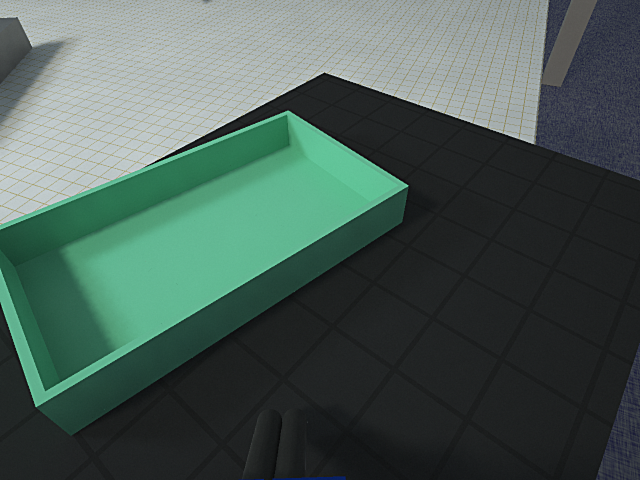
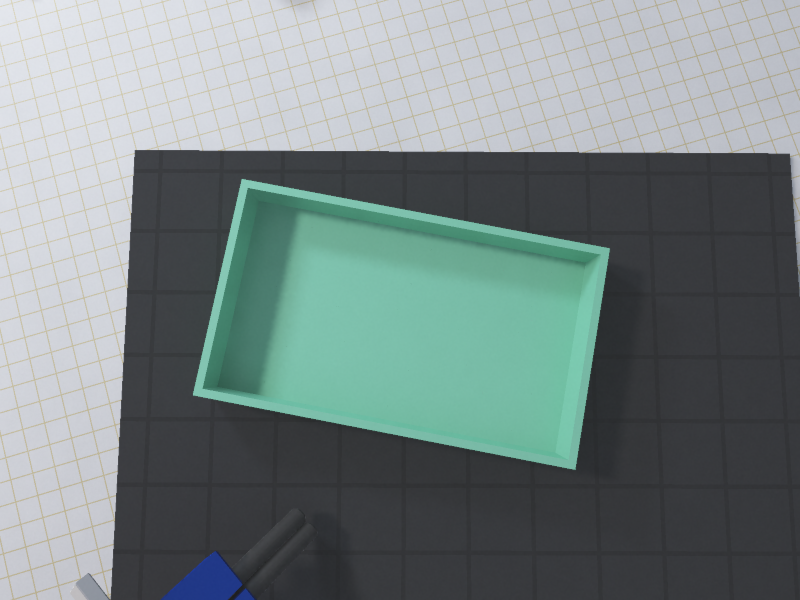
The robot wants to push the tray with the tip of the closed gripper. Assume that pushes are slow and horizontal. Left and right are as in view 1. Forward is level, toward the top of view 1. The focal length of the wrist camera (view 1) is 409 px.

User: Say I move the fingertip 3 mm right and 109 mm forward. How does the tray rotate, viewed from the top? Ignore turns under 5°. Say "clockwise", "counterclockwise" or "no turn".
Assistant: counterclockwise

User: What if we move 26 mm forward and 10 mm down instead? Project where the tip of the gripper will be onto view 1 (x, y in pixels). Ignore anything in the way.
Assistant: [288, 368]
